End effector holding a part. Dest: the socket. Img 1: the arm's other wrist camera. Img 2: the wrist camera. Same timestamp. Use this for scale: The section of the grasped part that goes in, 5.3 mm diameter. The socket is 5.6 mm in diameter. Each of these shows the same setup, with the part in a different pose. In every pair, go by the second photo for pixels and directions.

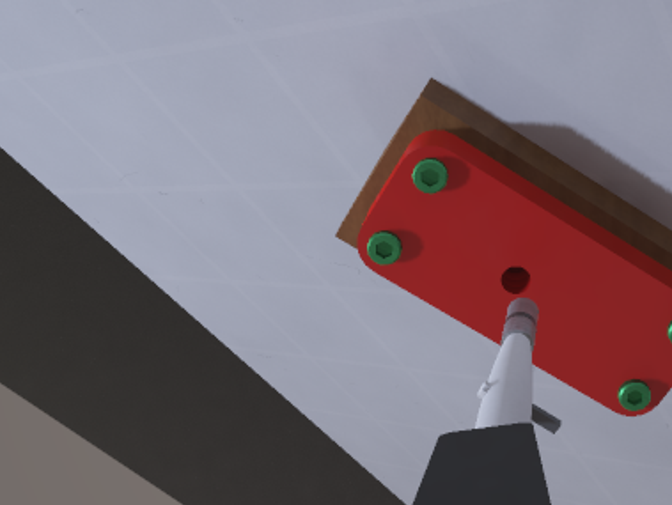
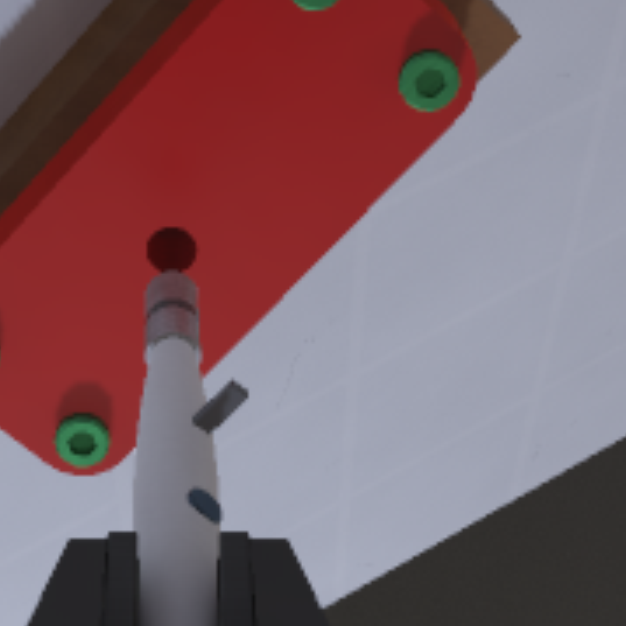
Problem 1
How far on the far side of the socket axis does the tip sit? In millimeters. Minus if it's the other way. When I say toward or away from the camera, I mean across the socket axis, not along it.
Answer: -1.2
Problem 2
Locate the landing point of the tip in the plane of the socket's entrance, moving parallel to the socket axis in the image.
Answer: (172, 240)

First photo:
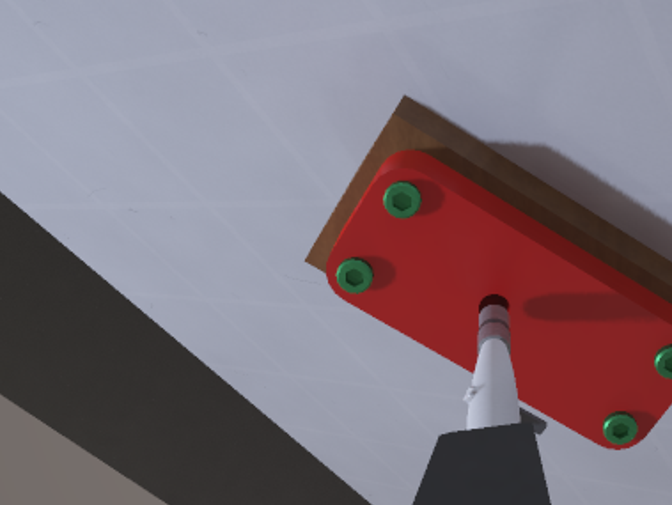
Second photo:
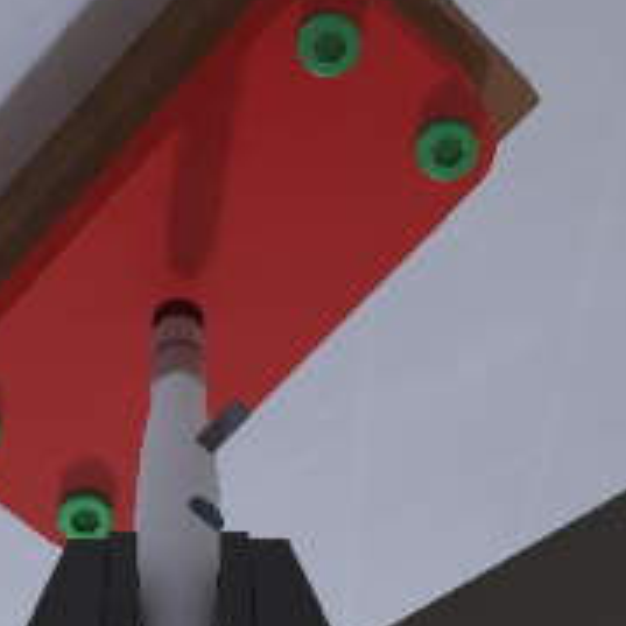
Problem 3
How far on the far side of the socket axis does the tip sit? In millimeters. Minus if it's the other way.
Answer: 0.0
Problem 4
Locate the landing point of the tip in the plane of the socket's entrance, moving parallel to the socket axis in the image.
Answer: (178, 322)
